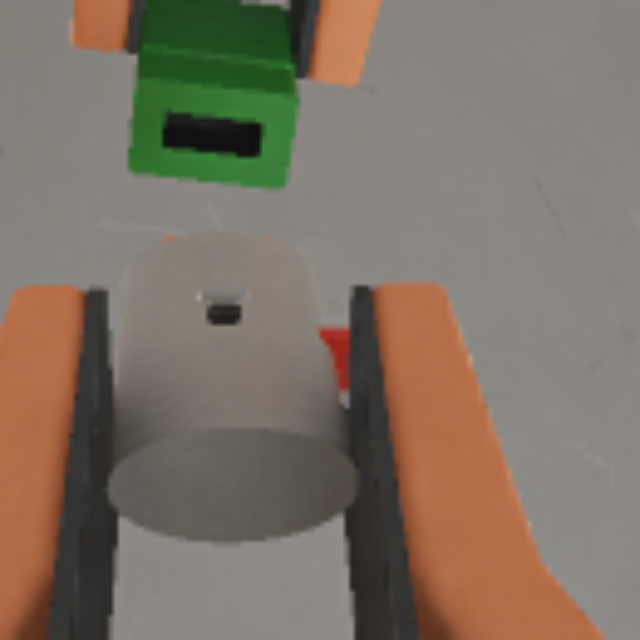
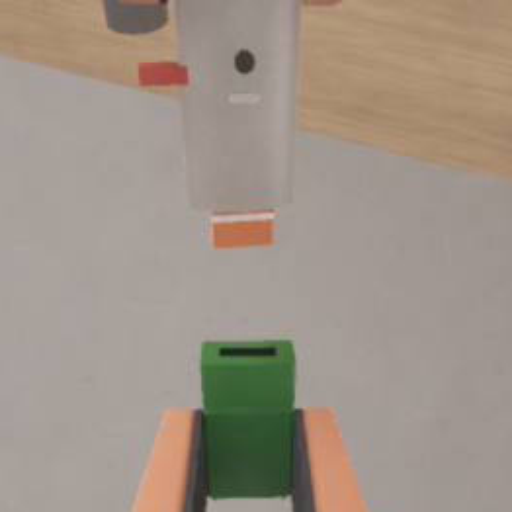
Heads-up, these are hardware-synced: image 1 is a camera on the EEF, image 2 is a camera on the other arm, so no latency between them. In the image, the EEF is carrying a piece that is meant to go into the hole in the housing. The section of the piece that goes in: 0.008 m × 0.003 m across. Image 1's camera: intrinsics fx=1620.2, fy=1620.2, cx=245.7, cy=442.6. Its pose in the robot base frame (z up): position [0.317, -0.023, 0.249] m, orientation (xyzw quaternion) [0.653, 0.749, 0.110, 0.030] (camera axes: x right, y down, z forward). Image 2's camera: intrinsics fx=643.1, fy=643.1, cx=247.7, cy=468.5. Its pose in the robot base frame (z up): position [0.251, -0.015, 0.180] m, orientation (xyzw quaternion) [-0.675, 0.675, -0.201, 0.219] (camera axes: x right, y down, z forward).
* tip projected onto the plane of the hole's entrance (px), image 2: (242, 342)
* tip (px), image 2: (241, 243)
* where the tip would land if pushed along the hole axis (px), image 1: (214, 176)
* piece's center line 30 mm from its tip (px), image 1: (229, 429)
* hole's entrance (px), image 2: (247, 352)
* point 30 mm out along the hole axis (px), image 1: (216, 309)
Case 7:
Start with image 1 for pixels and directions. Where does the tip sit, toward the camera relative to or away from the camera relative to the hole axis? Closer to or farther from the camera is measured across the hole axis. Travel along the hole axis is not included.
away
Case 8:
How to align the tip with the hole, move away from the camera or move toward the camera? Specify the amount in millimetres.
toward, 3.7 mm
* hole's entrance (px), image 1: (212, 135)
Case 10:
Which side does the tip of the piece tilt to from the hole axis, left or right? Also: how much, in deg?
left, 1°
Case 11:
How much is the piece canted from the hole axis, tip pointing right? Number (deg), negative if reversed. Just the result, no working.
-1
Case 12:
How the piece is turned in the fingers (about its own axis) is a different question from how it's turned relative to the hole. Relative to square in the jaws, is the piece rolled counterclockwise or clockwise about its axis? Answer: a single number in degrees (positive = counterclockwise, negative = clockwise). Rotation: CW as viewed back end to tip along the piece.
0
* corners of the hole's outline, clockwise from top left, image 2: (219, 348), (275, 347), (276, 356), (219, 357)
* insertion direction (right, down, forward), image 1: [-0.03, -0.55, 0.84]
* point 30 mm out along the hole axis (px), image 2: (245, 115)
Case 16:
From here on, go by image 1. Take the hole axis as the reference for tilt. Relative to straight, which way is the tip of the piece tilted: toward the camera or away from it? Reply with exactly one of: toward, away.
away
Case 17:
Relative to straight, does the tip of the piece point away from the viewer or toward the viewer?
away
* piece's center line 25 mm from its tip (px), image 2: (238, 20)
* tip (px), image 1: (216, 253)
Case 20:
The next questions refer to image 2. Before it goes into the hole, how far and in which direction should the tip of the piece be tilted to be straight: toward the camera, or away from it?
6° toward the camera
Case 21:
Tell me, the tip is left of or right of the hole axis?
left
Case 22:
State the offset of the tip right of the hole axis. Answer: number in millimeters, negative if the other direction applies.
-0.7
